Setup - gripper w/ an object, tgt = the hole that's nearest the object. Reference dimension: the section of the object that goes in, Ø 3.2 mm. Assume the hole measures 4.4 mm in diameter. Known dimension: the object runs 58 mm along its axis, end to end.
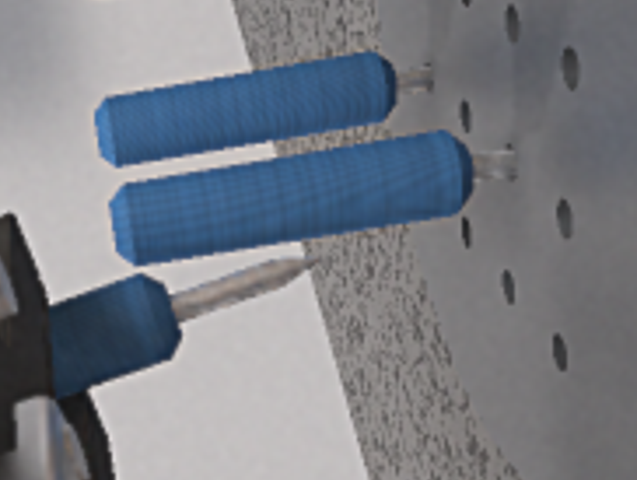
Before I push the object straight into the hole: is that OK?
No. Swing the object's tail end 11 degrees toward the top of the picture and 4 degrees to the near side, pivoting on its leading end. Then push it straight in.
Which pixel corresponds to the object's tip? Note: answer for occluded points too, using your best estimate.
x=322, y=257
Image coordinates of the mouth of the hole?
x=564, y=219
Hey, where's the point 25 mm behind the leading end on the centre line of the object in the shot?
x=101, y=335
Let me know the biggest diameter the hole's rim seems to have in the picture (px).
42 px
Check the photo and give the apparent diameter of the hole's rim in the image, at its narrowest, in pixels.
15 px
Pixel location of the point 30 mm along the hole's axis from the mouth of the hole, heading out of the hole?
x=277, y=265
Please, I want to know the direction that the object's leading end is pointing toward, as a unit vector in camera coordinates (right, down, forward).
[0.93, -0.33, -0.17]
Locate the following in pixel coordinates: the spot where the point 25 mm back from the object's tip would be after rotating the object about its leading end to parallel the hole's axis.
x=89, y=294
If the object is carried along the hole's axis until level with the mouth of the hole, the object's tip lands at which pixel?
x=565, y=218
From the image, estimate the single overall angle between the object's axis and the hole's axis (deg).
11 degrees
